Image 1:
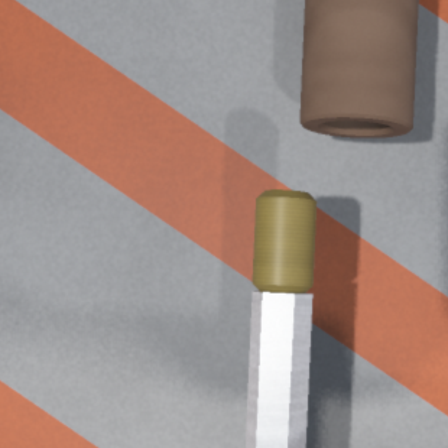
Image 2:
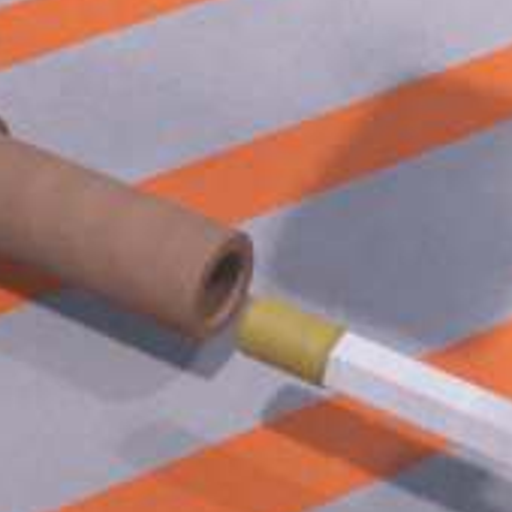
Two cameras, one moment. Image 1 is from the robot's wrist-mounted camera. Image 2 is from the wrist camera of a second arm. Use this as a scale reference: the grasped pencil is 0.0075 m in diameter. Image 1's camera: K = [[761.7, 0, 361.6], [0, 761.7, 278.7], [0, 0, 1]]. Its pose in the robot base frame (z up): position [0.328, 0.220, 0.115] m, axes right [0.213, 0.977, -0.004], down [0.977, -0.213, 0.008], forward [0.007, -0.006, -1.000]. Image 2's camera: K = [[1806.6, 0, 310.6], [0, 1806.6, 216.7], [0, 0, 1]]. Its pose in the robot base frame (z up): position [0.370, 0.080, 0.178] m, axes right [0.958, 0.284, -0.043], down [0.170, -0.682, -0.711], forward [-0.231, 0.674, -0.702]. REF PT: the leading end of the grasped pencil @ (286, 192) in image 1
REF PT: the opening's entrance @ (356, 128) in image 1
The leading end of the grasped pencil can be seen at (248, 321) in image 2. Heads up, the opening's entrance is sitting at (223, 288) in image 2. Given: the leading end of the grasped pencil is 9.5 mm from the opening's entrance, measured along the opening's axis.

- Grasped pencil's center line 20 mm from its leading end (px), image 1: (279, 353)
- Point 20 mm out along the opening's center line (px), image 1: (349, 279)
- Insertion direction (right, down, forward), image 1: [0.04, -1.00, -0.01]
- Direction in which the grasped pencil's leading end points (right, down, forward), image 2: [-0.85, -0.34, 0.40]
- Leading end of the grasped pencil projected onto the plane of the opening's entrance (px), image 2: (182, 292)
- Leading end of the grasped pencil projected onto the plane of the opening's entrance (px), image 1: (290, 115)
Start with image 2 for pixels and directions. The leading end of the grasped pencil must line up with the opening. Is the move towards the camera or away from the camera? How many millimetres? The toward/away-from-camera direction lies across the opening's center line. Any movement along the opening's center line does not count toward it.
10.2 mm away
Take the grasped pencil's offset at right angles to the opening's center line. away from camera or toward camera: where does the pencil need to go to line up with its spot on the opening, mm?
away from camera, 10.2 mm
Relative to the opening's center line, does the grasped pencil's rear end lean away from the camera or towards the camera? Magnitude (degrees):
0.1° towards
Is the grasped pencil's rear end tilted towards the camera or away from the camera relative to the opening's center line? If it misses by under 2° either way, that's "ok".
ok
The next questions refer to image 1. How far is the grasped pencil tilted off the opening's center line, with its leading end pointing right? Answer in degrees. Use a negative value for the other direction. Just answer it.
+0.1
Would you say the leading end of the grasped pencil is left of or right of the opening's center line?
Left
